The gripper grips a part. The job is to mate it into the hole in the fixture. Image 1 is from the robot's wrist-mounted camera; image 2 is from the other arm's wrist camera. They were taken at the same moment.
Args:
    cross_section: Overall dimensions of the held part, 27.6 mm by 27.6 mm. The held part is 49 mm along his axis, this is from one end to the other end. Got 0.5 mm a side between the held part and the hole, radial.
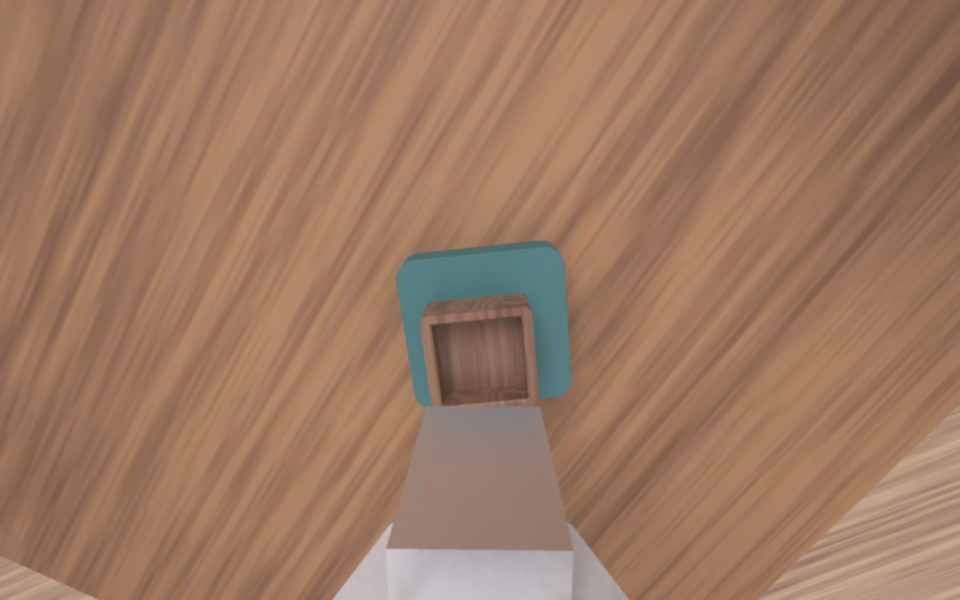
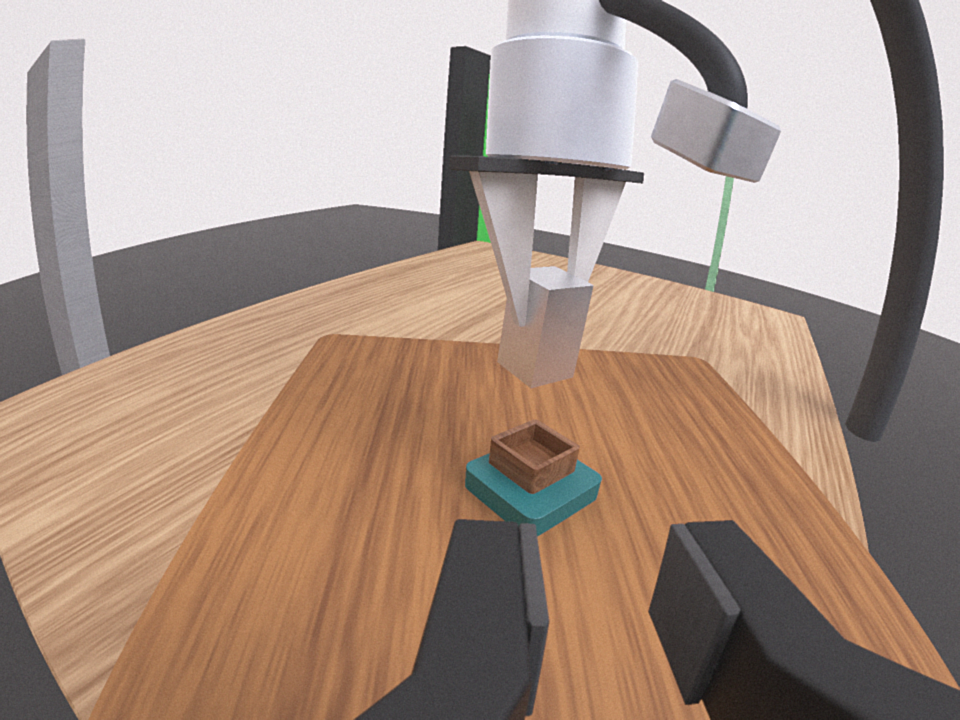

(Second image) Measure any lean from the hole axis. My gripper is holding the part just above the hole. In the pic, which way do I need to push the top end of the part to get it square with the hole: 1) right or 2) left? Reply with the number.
2

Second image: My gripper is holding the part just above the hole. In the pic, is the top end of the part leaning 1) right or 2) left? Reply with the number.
1

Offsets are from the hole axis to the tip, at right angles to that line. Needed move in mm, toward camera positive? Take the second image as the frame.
5.0 mm

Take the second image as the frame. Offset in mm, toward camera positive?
-5.0 mm

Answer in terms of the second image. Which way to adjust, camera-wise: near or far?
Near.

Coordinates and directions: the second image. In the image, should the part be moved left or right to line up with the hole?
Right

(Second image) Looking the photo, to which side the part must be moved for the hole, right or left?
Right

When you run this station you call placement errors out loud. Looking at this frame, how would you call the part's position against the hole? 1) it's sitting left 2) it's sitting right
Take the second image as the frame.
1

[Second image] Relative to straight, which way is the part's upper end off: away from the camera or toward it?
Its upper end is off toward the camera.

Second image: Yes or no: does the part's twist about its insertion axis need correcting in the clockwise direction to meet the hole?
No
